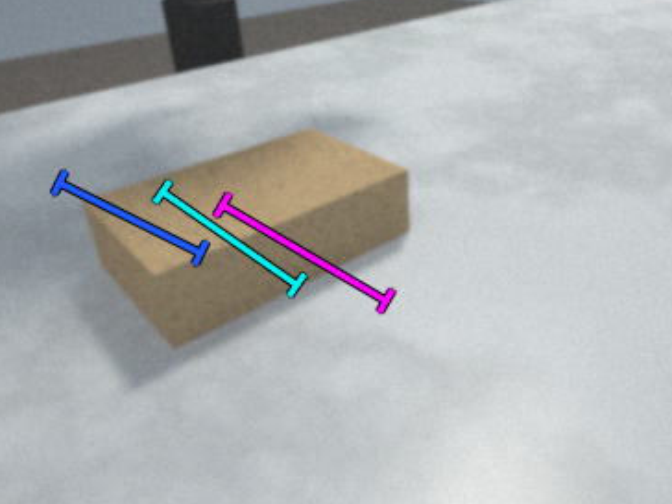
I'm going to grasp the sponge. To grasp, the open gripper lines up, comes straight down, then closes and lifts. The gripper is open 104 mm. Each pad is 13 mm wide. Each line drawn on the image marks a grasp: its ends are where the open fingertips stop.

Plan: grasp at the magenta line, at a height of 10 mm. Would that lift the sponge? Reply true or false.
false
